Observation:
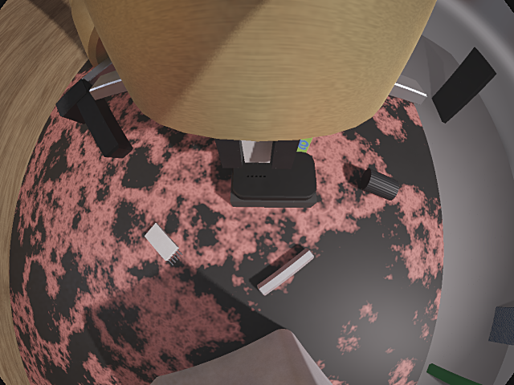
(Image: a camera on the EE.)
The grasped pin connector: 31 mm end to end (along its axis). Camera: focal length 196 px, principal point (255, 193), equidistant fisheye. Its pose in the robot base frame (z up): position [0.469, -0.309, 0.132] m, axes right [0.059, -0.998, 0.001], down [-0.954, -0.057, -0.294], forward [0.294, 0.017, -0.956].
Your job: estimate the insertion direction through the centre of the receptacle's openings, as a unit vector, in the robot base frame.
[0.00, 0.00, -1.00]

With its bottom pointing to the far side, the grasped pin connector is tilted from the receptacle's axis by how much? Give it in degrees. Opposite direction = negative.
+2.2

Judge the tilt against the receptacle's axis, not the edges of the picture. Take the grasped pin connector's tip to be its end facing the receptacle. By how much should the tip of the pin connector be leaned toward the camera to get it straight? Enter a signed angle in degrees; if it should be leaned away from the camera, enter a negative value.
2.2°

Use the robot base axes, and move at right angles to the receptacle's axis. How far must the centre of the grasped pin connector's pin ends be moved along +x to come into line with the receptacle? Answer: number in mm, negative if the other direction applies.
-4.5

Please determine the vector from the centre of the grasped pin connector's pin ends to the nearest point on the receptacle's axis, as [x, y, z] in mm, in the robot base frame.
[-4.5, 0.5, 0.0]

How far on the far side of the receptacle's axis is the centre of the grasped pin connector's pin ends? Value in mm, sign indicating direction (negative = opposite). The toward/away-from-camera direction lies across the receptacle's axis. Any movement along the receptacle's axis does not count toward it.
+4.5

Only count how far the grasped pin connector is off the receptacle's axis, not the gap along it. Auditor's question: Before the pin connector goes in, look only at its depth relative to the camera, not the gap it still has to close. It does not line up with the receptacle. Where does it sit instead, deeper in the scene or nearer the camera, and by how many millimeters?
Deeper in the scene, 4.5 mm
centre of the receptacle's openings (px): (256, 176)
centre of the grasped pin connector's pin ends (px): (257, 163)
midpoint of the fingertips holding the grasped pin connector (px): (257, 150)
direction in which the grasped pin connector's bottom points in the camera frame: [0.01, 0.26, 0.97]
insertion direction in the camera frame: [0.00, 0.29, 0.96]
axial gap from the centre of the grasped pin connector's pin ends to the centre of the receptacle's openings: 7.8 mm
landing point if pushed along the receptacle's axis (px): (257, 169)
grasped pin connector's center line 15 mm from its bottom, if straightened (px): (257, 151)
